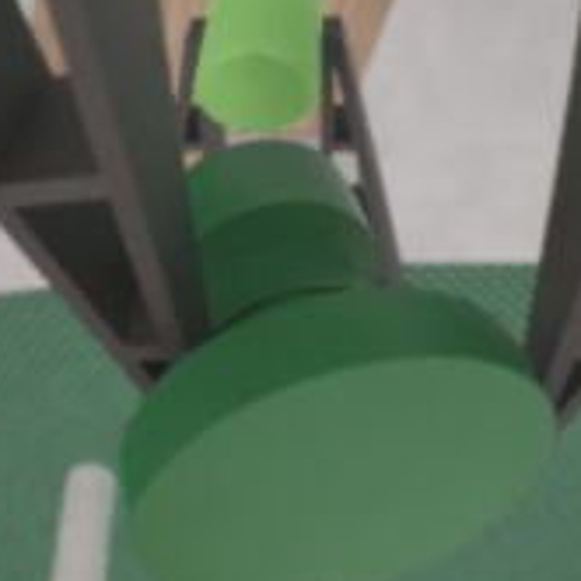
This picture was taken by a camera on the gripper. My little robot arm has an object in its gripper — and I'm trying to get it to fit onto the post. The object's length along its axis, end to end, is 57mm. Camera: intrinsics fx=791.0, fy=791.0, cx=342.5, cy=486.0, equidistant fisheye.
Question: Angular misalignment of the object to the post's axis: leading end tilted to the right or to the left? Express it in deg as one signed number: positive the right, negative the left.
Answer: -15.1
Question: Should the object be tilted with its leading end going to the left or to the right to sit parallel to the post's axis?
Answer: Right
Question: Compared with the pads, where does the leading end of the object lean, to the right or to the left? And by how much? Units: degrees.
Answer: 16.6° left
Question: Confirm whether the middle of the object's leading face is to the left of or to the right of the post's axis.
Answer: Right
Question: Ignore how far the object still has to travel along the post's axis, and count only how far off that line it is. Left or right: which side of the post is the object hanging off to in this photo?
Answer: right
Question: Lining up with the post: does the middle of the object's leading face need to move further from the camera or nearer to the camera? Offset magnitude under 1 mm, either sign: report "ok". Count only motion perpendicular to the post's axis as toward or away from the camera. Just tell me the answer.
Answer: Nearer
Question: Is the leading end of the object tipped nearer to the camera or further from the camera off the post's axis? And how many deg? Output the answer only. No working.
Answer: 10.0° further
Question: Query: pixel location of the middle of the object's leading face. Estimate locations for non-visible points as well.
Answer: [254, 220]
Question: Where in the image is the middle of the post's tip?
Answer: [255, 94]
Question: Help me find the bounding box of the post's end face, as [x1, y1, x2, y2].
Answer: [204, 54, 307, 131]
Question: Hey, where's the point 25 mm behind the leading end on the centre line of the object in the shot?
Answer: [289, 324]
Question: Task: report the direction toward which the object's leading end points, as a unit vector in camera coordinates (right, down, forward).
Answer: [-0.28, -0.83, 0.48]
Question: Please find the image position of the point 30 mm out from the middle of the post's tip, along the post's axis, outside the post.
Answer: [242, 214]
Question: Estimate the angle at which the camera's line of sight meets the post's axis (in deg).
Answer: 39.4
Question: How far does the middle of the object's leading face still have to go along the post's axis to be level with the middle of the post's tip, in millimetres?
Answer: 23 mm
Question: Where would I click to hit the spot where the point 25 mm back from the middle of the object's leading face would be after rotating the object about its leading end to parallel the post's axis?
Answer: [244, 342]
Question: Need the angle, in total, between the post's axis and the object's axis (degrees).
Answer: 18.0
